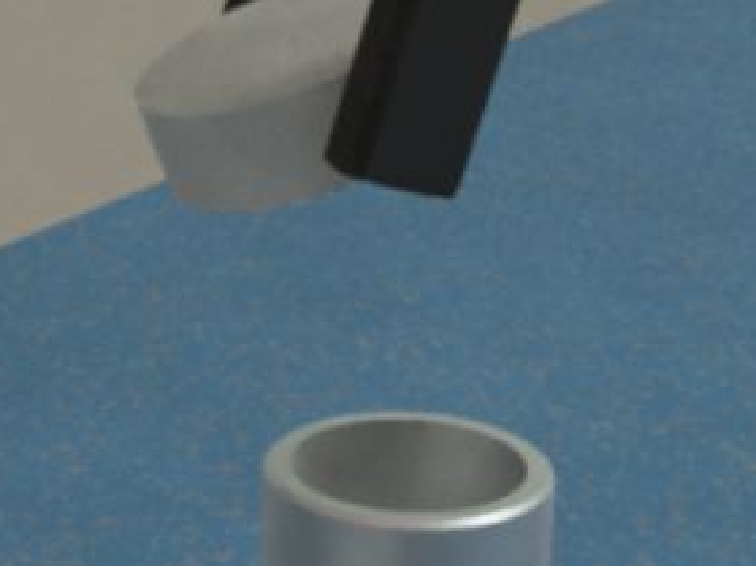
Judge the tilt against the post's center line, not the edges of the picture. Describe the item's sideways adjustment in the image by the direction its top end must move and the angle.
Right, 20°
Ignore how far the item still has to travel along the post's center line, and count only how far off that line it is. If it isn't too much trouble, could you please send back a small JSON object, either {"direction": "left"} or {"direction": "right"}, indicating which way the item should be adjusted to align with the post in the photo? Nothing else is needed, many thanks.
{"direction": "right"}
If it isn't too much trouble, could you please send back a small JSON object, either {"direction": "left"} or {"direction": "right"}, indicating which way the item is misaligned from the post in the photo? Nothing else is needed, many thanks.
{"direction": "left"}
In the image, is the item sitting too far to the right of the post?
No
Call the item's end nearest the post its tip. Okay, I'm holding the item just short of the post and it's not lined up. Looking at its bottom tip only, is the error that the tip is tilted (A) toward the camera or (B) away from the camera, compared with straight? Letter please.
B
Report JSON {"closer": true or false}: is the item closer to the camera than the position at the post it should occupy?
{"closer": false}
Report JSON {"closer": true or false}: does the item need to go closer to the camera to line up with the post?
{"closer": true}
